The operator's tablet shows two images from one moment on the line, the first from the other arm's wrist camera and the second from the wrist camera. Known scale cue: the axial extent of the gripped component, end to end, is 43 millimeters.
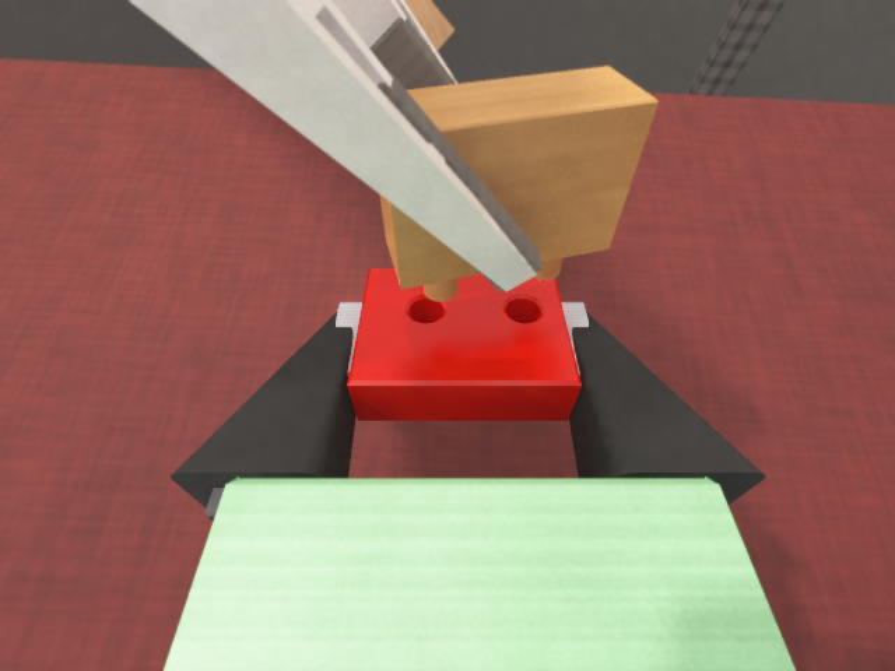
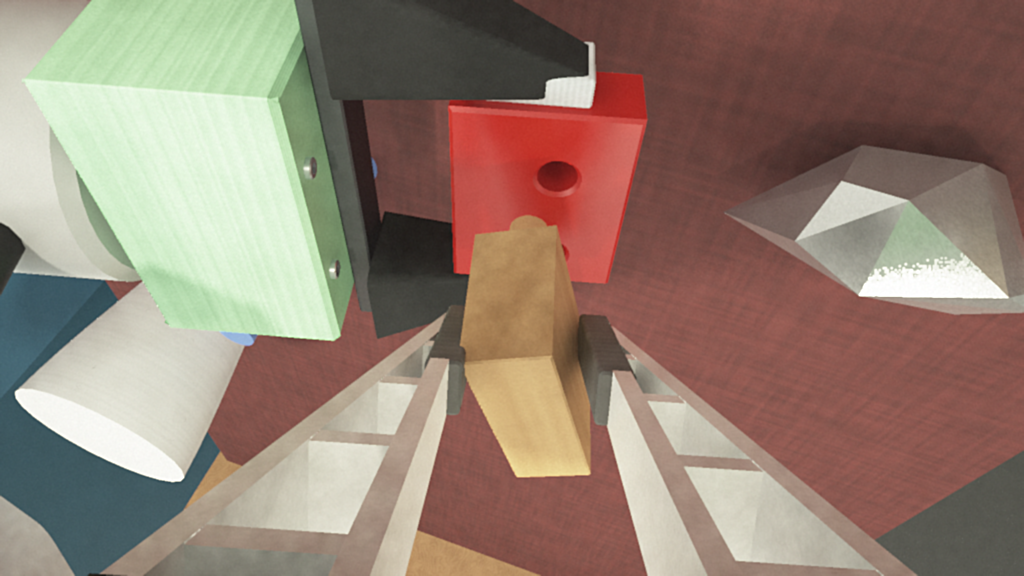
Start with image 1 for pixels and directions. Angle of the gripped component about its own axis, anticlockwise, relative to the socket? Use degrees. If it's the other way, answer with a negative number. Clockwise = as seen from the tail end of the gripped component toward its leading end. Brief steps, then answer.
Across its leading end, its midline runs from (424, 294) to (557, 268)
Matched to the socket, that would run from (422, 281) to (562, 280)
So it's rolled about 16° anticlockwise
=> 16
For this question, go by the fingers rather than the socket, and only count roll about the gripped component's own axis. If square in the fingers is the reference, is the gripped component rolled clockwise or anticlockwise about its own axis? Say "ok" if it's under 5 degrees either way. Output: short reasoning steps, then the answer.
Across its leading end, its midline runs from (424, 294) to (557, 268)
Square in the fingers, that would run from (422, 281) to (562, 280)
So it's rolled about 16° anticlockwise
=> Anticlockwise
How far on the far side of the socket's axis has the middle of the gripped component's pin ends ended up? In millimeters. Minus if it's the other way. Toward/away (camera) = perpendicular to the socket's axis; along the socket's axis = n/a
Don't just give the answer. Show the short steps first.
Image 1: leading end at (492, 280), socket at (475, 308)
Image 2: leading end at (540, 265), socket at (552, 219)
Let g be the gap along the axis, d the offset away from image 1's camera, and s the offset to the right in image 1
s ≈ 4.0 mm
In image 1 it looks 7.1 mm out along the axis: 0.71 g + 0.71 d - 0.02 s = 7.1
In image 2 it looks -2.6 mm across the axis (right is positive): 0.98 d - 0.18 s = -2.6
Solving: g = 12.0 mm, d = -1.9 mm
=> -1.9
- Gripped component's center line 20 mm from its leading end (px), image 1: (499, 211)
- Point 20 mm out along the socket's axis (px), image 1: (478, 249)
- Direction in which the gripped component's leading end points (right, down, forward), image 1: [0.01, 0.65, 0.76]
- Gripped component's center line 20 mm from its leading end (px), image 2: (536, 332)
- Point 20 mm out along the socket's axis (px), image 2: (550, 281)
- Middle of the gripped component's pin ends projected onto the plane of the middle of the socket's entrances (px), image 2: (541, 229)
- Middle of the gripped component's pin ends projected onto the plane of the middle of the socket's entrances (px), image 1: (489, 314)
